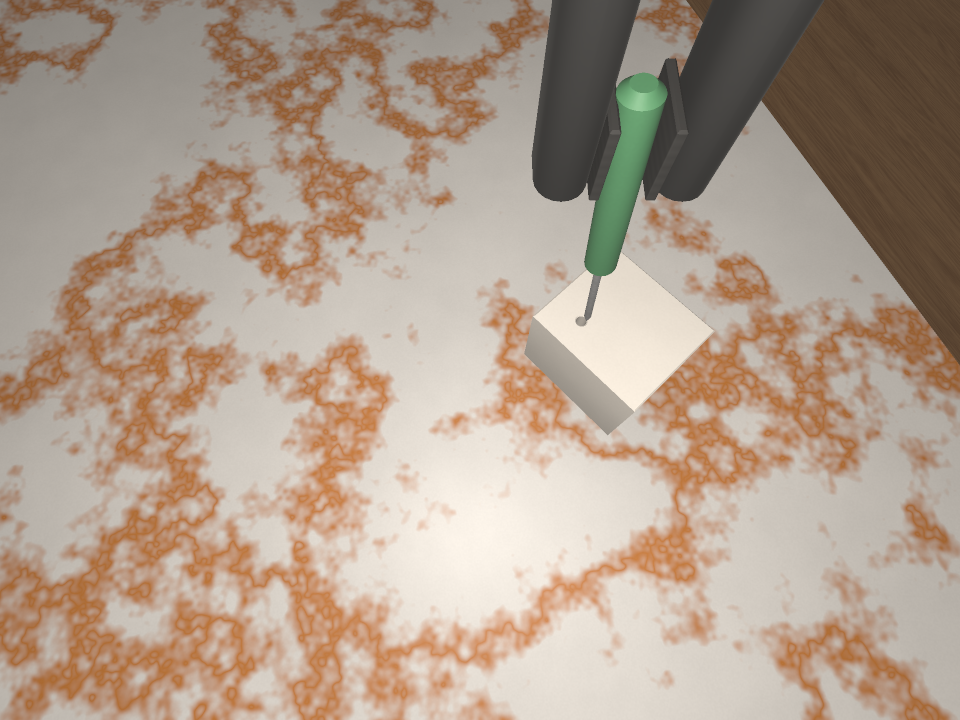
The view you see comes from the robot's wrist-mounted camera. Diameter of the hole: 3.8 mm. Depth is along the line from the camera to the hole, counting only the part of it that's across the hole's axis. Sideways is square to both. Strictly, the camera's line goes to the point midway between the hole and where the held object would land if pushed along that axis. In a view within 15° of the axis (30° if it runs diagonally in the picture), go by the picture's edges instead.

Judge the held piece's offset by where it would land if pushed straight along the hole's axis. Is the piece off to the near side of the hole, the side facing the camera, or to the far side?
near

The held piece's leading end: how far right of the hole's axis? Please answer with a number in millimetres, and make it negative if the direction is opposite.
1.6

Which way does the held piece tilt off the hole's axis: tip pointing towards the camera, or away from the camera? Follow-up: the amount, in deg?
0.2° towards

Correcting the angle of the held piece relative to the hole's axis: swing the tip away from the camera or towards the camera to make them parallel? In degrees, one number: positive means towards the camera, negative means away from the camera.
-0.2

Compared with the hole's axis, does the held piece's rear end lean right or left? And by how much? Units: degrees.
5.3° left

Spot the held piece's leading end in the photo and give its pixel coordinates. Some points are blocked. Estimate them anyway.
(586,320)

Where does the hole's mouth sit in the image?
(581,320)

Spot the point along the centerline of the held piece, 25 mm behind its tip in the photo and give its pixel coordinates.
(595,282)

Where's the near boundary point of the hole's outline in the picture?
(579,325)

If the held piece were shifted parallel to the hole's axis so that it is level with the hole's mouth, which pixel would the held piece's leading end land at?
(581,330)

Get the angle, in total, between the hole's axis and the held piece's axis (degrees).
5.3
